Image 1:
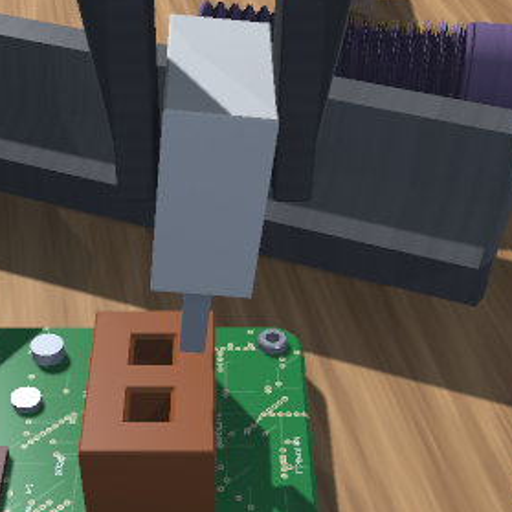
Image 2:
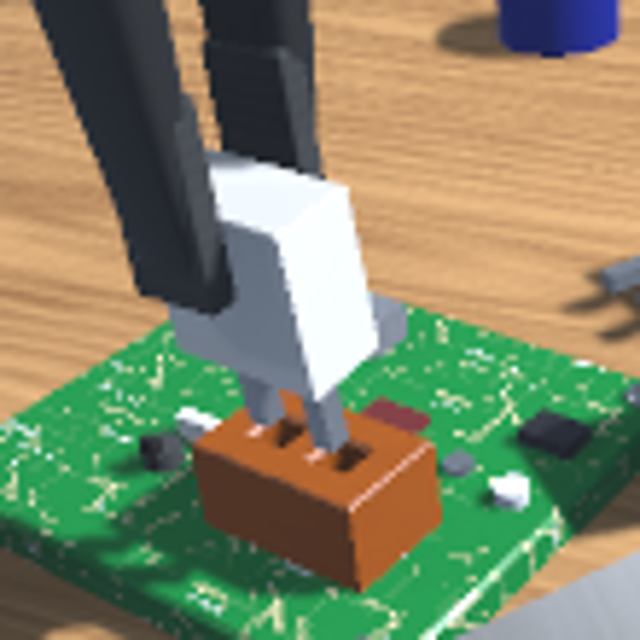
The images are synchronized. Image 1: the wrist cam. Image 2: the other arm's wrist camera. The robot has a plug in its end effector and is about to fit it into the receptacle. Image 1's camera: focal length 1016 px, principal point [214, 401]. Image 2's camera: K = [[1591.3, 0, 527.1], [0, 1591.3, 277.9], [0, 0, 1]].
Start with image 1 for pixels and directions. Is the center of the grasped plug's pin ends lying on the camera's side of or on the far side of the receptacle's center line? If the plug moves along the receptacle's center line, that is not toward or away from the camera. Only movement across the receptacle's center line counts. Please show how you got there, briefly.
Image 1: bottom at [192, 316], receptacle at [151, 375]
Image 2: bottom at [299, 429], receptacle at [310, 441]
Let g be the gap along the axis, d the offset away from image 1's camera, and s the offset to the right in image 1
s ≈ 6.4 mm
In image 1 it looks 8.2 mm out along the axis: 0.73 g + 0.68 d - 0.02 s = 8.2
In image 2 it looks 1.9 mm out along the axis: 0.82 g - 0.39 d - 0.41 s = 1.9
Solving: g = 7.5 mm, d = 4.2 mm
=> far side

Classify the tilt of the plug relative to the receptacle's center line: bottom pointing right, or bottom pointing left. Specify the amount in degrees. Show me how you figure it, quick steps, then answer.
Bottom at [192, 316]
30 mm back along its center line: [213, 134]
If it were straight, that would be at [189, 133]
The difference has a component of 23.9 px right
At about 7.92 px/mm, that's 23.9 / 7.92 = 3.0 mm
Its tail end leans asin(3.0 / 30) = 6° that way, so its bottom points left
=> 6° left

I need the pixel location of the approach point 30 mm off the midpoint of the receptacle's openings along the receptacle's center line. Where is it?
[141, 204]

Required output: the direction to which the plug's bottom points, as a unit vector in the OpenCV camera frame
[-0.10, 0.71, 0.70]

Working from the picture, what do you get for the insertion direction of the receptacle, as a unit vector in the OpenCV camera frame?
[0.00, 0.71, 0.70]

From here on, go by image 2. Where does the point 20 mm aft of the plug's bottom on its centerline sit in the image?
[269, 314]

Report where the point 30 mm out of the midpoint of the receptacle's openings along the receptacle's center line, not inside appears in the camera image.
[283, 262]

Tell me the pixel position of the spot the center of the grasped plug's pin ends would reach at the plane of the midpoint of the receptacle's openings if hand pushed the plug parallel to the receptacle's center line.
[305, 472]

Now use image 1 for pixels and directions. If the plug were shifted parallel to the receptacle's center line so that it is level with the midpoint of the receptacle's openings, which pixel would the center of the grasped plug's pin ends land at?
[193, 354]

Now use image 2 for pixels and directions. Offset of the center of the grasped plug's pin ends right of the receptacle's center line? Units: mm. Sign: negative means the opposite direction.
-1.4
